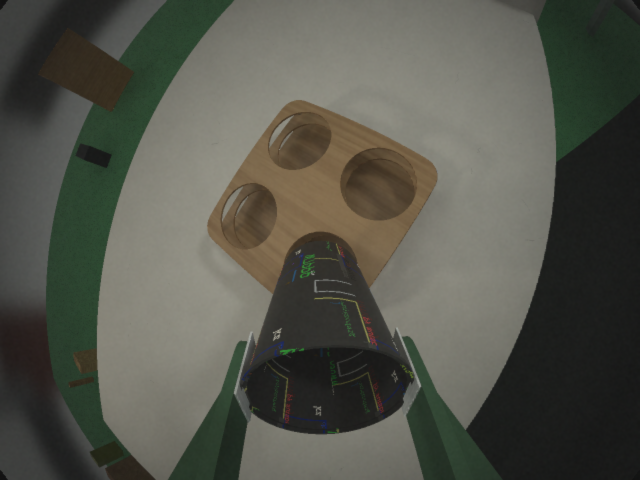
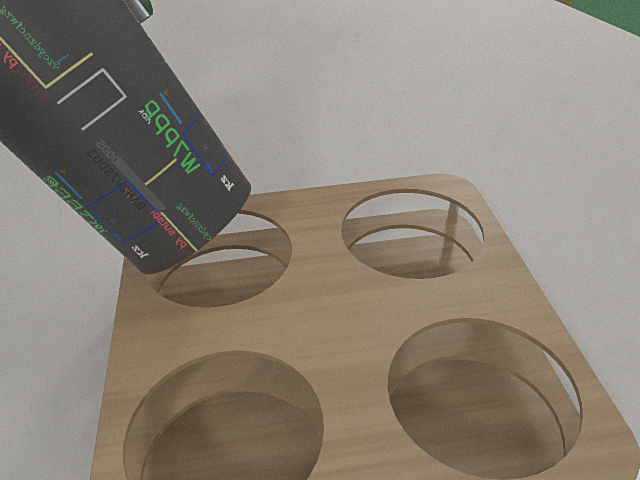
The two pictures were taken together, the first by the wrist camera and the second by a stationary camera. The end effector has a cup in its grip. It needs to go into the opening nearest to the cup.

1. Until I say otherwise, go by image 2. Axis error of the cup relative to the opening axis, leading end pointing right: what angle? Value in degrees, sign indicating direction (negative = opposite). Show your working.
Leading end at [195, 225]
50 mm back along its center line: [105, 120]
If it were straight, that would be at [169, 108]
The difference has a component of 69.3 px left
At about 3.01 px/mm, that's 69.3 / 3.01 = 23.0 mm
Its back end leans asin(23.0 / 50) = 27° that way, so its leading end points right
Answer: +27
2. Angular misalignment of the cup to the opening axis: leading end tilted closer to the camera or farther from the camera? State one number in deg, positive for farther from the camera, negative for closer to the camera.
-19
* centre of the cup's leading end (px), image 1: [320, 276]
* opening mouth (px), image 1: [319, 270]
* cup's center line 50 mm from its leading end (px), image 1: [323, 324]
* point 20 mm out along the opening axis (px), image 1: [310, 270]
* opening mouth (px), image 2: [218, 253]
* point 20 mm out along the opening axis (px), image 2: [211, 214]
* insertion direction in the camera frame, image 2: [0.02, 0.76, 0.65]
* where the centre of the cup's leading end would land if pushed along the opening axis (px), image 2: [201, 255]
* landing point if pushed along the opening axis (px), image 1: [326, 275]
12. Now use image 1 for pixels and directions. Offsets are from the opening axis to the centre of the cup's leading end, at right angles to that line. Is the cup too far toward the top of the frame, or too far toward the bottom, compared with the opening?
Too far toward the bottom
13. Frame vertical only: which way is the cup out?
Toward the bottom
